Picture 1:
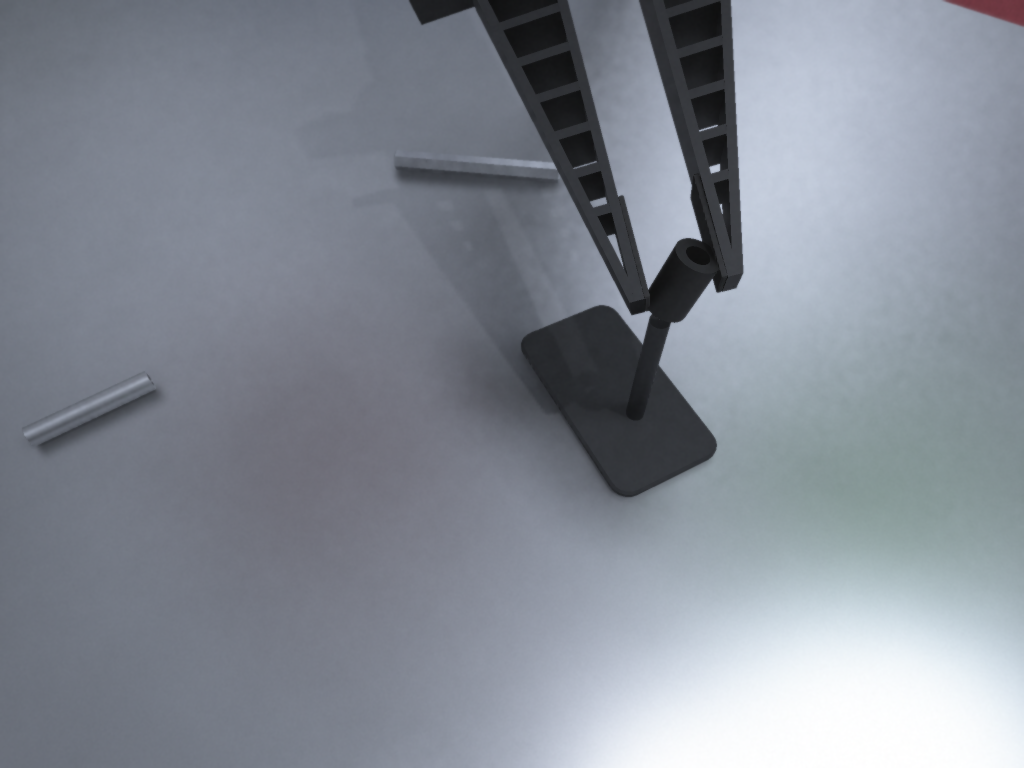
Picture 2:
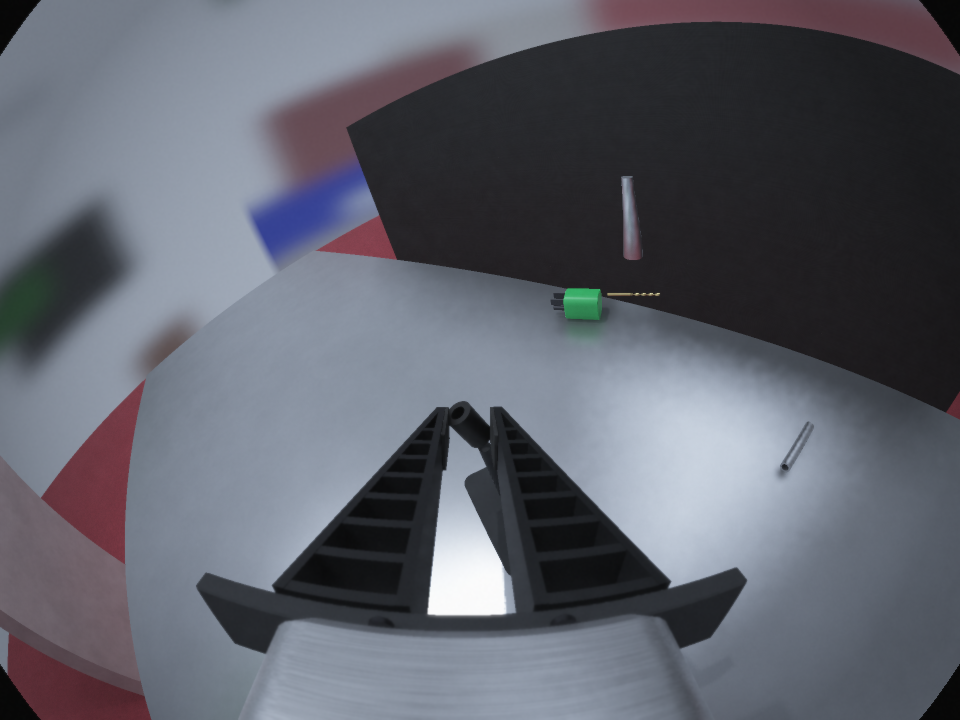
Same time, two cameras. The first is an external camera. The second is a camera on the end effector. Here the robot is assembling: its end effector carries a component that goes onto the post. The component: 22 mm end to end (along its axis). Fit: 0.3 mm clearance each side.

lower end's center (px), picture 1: [665, 305]
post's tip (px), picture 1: [660, 320]
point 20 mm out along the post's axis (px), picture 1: [671, 278]
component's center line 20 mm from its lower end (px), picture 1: [694, 260]
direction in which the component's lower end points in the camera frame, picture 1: [-0.27, 0.58, 0.77]
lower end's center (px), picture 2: [480, 436]
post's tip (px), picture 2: [484, 446]
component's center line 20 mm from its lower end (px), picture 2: [459, 415]
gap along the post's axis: 8 mm
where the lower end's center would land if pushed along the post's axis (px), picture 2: [484, 445]
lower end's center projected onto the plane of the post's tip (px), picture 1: [660, 322]

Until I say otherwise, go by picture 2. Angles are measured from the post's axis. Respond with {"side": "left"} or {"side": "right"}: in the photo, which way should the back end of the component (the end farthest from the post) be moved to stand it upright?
{"side": "right"}

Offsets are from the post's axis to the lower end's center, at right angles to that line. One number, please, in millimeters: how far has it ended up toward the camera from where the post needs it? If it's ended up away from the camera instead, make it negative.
-1 mm

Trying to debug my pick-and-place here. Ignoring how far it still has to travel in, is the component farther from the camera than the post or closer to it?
Farther

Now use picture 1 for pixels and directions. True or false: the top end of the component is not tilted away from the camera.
False

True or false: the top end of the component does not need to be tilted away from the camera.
True
